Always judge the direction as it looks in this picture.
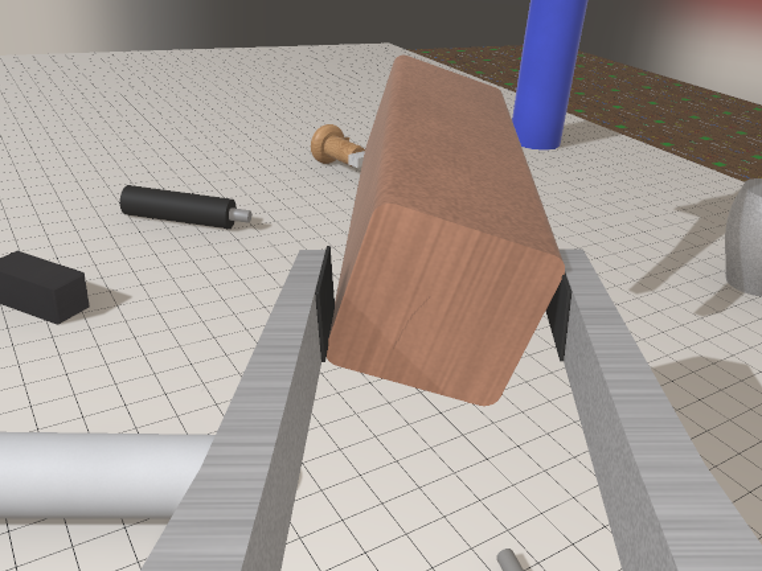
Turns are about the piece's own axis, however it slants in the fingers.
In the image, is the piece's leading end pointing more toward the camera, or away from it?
away
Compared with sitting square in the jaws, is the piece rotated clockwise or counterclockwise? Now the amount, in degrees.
clockwise, 20°
